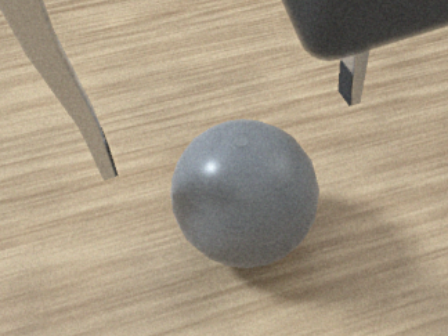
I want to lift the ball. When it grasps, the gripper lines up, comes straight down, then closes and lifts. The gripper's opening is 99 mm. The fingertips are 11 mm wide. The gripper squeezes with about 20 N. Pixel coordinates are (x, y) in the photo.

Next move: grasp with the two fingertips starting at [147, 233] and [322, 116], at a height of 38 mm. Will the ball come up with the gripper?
Yes
